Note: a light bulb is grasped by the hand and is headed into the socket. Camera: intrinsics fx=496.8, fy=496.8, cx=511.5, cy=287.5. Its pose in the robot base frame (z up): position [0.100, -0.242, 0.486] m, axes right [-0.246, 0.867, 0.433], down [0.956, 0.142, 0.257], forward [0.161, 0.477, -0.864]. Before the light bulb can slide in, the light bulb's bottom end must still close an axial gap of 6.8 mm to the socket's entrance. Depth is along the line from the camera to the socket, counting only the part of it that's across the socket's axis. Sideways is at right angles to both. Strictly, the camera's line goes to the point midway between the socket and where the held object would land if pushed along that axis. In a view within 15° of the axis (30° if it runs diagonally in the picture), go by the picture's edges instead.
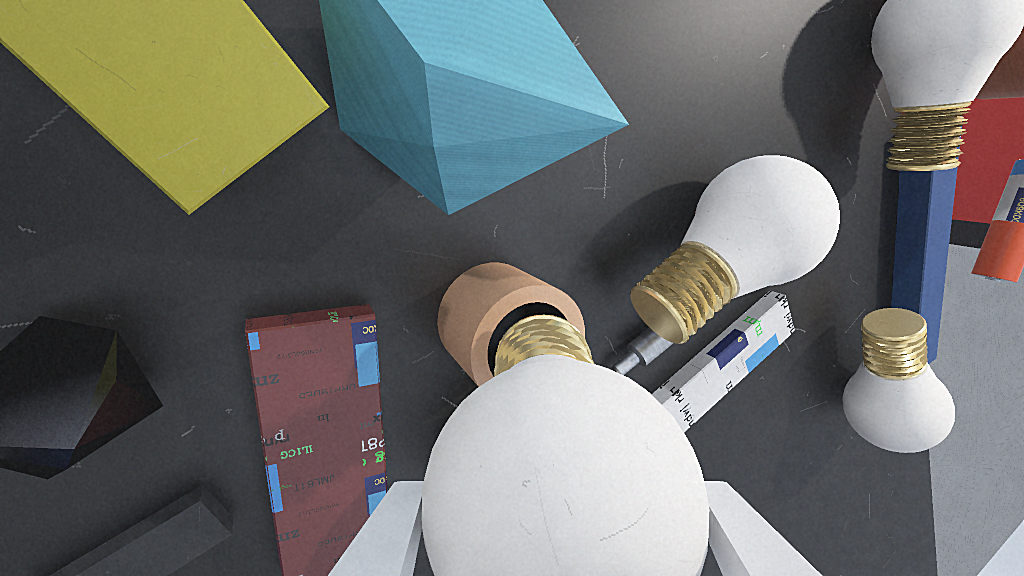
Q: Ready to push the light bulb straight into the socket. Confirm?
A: Not yet. Swing the light bulb's tail end 18.1° up in the image and 18.5° away from the camera, pivoting on its leading end. Then guide it straight in.
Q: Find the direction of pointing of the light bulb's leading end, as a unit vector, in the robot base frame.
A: [-0.14, 0.41, -0.90]
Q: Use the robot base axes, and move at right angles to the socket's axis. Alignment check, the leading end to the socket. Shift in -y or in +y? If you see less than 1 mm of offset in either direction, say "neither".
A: neither
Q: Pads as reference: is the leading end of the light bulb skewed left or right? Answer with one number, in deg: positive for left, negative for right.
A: 0.0
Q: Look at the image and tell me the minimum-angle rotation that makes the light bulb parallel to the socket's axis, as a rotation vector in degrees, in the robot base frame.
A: [-24, -8, 0]
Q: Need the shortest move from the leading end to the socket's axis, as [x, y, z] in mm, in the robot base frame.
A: [0.1, 0.0, 0.0]
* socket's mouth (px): (530, 347)
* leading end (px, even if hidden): (542, 356)
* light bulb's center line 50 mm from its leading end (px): (558, 477)
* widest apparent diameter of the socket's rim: 94 px
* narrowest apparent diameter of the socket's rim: 77 px
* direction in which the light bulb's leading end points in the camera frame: [0.00, -0.31, 0.95]
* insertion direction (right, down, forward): [-0.43, -0.26, 0.86]
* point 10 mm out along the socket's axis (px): (548, 360)
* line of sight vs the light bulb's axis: 26.0°
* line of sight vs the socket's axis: 35.9°
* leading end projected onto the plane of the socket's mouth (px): (530, 347)
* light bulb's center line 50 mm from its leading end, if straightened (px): (670, 455)
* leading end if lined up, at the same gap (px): (542, 356)
